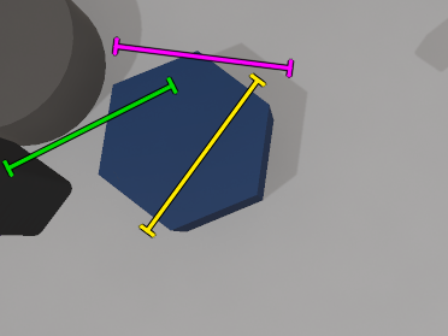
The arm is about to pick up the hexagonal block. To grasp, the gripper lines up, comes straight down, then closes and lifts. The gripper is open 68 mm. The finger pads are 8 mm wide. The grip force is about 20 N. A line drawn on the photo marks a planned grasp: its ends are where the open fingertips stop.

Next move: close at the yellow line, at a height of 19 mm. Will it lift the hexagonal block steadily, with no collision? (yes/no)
yes
